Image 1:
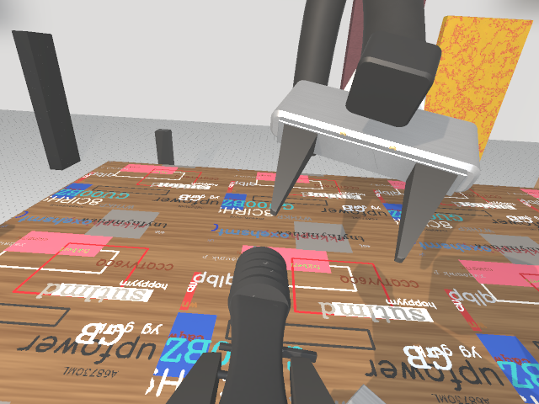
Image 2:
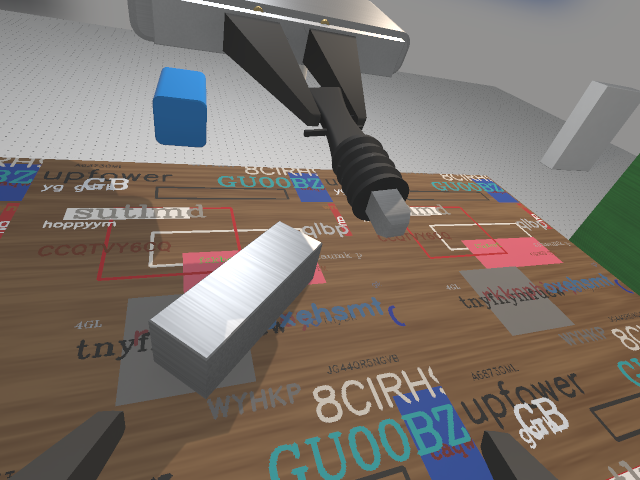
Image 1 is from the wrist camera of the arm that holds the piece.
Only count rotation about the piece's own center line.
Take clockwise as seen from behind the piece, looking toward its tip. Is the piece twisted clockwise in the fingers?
yes
